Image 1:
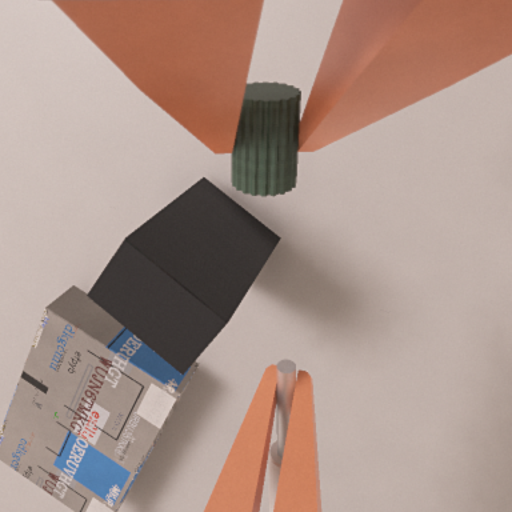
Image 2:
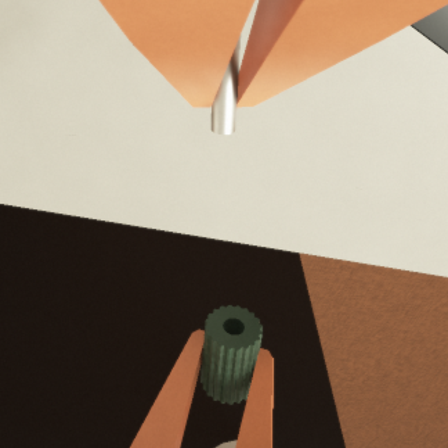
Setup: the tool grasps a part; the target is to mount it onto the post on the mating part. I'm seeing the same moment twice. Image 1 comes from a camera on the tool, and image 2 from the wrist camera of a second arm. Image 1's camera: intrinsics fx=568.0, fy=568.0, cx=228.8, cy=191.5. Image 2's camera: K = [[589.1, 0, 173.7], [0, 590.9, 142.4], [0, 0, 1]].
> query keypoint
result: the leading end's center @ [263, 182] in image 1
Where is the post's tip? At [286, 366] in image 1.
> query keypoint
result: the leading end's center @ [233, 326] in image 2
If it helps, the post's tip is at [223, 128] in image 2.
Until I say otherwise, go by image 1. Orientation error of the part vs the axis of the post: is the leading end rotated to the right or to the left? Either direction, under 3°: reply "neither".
neither
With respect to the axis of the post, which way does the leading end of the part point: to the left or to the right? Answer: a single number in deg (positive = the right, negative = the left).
-2
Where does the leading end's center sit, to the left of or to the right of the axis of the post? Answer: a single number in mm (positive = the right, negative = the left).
-5.9
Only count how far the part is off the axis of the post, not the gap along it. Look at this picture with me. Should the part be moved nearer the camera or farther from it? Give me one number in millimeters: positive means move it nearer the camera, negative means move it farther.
-2.0 mm
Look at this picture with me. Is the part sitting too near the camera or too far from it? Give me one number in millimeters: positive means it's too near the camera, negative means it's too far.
+2.0 mm
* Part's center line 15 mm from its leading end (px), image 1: [265, 125]
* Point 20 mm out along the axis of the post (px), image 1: [286, 312]
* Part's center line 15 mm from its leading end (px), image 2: [229, 362]
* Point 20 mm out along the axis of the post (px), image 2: [219, 198]
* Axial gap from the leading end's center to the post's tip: 61.8 mm
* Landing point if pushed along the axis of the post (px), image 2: [246, 135]
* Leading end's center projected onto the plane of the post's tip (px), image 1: [266, 370]
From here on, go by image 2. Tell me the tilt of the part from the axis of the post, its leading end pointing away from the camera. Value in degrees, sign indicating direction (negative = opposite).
0
